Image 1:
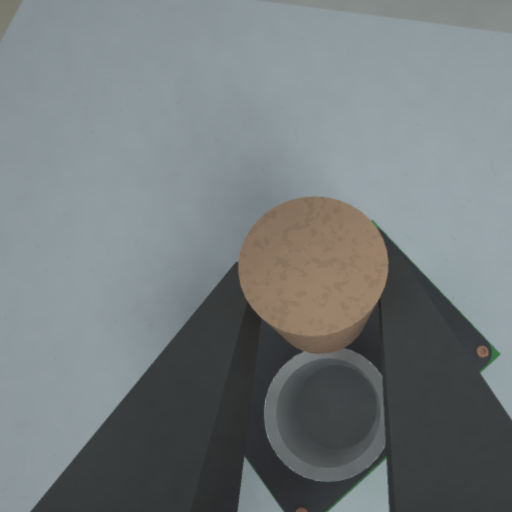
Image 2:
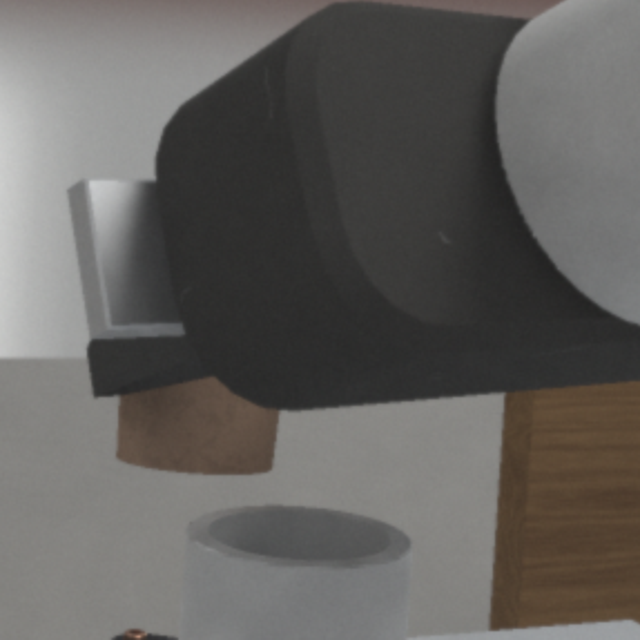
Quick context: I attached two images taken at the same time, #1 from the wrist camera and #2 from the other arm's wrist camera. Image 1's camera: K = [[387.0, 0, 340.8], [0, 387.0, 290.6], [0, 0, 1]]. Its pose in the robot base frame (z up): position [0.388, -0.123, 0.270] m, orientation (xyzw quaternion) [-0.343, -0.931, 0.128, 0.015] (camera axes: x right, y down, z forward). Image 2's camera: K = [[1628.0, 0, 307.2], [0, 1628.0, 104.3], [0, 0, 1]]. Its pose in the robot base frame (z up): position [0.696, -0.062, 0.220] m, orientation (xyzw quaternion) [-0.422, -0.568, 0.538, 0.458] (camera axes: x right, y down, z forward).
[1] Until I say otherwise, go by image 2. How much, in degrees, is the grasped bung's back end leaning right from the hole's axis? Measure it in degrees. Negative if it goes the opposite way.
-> 1
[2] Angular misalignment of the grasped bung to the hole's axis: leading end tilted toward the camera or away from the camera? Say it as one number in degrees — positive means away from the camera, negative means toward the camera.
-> -5
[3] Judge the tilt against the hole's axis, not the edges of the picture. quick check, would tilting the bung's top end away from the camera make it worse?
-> yes
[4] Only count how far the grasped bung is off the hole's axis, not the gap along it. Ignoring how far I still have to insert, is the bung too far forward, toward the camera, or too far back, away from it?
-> It's too far back.
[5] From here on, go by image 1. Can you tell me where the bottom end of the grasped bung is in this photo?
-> (320, 306)
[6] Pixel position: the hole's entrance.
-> (327, 411)
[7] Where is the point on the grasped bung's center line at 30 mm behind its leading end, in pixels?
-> (315, 275)
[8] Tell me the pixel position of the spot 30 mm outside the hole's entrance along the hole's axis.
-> (316, 417)
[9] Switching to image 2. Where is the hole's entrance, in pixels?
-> (299, 534)
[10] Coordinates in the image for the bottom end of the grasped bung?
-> (194, 462)
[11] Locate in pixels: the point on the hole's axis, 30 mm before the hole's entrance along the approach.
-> (310, 372)
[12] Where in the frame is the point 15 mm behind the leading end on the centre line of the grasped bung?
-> (201, 387)
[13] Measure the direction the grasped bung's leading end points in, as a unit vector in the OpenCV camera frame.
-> [-0.08, 0.99, -0.08]
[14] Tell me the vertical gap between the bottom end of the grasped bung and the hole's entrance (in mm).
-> 6.2 mm
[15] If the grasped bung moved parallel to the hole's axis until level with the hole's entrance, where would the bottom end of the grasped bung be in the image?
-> (192, 493)
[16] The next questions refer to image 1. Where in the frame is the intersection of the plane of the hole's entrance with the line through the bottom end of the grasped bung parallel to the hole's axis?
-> (322, 310)
